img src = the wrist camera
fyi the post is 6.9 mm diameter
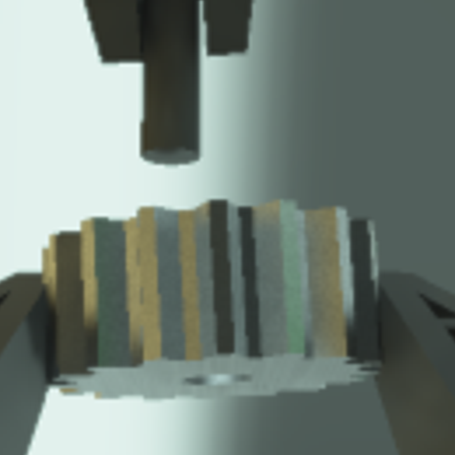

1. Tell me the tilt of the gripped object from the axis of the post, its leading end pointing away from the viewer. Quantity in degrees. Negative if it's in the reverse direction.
0
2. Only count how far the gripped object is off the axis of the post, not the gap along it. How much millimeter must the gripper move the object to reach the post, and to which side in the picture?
4.4 mm to the left
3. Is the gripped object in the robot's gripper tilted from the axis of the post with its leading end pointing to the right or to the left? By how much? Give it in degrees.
Left, 3°
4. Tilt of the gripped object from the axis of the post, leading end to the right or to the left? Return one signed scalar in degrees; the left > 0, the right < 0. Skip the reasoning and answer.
3
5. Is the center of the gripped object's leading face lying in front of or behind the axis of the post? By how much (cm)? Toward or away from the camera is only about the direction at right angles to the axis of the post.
Behind, 0.08 cm
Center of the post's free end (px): (170, 157)
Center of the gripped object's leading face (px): (208, 242)
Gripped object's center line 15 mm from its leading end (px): (215, 373)
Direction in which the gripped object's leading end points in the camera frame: [-0.05, -0.98, 0.18]
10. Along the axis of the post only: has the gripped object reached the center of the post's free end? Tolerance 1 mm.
No
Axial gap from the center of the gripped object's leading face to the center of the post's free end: 0.98 cm
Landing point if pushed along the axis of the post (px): (209, 159)
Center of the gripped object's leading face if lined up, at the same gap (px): (169, 240)
